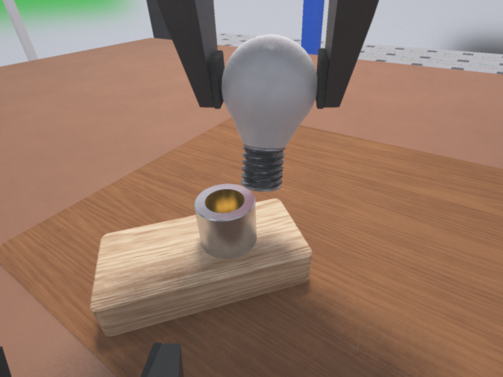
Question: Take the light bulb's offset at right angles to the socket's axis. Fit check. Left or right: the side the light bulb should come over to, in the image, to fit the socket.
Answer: Left
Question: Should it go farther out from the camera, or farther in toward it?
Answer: Farther out from the camera, 7 mm.
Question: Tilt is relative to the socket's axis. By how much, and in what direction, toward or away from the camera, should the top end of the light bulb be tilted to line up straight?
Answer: 15.2° toward the camera
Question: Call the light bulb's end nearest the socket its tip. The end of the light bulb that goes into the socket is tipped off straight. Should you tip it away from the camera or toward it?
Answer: away
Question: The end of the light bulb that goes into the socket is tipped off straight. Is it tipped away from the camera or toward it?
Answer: toward
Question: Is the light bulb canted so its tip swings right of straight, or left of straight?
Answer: Left
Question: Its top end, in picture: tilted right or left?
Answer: right
